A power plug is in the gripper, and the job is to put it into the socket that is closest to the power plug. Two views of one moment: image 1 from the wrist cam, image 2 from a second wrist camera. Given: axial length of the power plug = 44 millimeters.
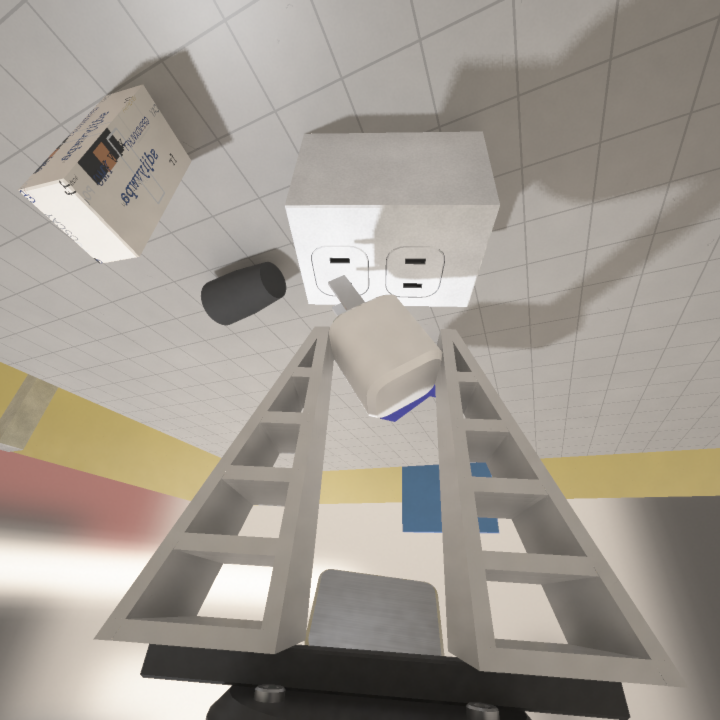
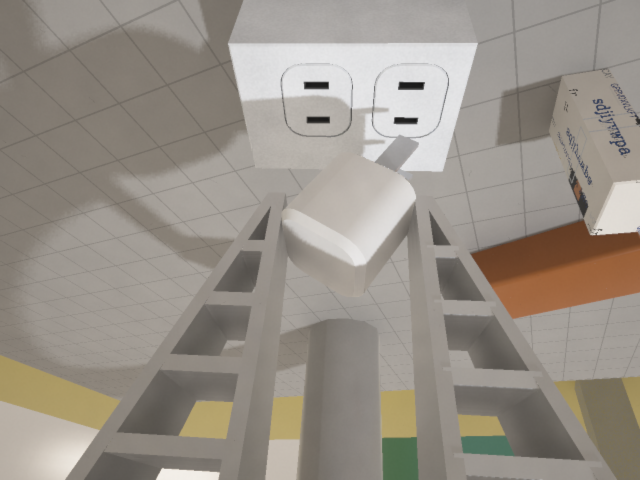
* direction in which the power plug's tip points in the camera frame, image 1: [-0.49, -0.73, 0.48]
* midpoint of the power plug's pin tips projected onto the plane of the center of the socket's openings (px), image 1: (341, 260)
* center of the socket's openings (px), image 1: (341, 273)
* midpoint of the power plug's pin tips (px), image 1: (337, 292)
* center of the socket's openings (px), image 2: (408, 104)
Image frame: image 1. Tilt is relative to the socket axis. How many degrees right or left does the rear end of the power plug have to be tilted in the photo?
32° left.
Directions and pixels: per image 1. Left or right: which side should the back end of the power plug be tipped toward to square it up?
Left
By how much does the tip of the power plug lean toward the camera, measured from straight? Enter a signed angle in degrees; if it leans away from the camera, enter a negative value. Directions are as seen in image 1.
-6°
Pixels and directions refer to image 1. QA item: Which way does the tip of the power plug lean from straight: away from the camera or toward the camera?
The tip leans 6° away from the camera.
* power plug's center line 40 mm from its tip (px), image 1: (399, 378)
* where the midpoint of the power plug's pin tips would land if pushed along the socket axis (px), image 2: (403, 121)
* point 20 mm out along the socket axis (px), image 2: (413, 148)
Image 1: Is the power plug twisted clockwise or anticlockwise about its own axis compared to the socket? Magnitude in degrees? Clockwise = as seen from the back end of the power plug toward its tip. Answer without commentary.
0°
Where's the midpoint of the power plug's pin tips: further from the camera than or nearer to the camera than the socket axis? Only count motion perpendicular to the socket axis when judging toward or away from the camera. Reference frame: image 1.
nearer
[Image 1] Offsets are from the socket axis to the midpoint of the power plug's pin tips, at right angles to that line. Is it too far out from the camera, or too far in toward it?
Too far in toward the camera, 6.6 mm.
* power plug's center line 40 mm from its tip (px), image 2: (328, 247)
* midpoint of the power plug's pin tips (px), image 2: (406, 156)
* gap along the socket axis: 16.0 mm
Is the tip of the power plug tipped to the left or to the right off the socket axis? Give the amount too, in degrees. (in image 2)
right, 32°
